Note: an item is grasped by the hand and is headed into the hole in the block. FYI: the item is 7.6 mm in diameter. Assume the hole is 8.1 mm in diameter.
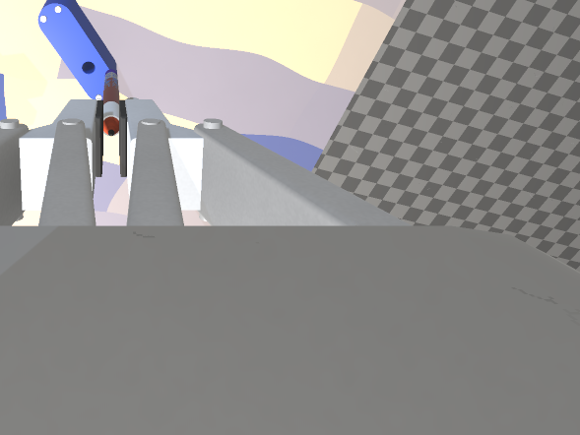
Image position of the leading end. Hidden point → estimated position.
(111, 75)
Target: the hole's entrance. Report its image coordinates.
(88, 67)
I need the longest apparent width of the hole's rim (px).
13 px
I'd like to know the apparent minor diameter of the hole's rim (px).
12 px
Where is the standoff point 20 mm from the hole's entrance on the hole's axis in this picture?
(87, 79)
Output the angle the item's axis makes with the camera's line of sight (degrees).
8°
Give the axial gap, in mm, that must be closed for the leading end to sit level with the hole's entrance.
14 mm
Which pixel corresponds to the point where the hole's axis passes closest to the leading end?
(87, 75)
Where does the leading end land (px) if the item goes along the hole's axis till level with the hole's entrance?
(111, 67)
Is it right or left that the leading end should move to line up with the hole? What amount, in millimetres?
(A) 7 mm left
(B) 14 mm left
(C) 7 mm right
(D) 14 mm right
B
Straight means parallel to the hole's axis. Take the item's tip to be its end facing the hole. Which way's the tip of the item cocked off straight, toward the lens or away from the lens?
Away
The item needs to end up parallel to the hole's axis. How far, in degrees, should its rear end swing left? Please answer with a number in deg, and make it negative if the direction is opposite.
-1
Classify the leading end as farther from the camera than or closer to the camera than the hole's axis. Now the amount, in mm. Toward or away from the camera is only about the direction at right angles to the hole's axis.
Closer, 1 mm
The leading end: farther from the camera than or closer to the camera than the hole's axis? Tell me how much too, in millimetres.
Closer, 1 mm
